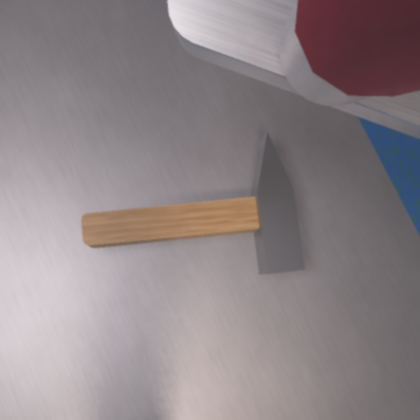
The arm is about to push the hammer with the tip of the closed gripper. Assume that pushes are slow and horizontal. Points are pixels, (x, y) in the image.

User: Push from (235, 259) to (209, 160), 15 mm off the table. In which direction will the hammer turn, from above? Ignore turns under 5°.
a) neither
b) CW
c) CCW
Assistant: b
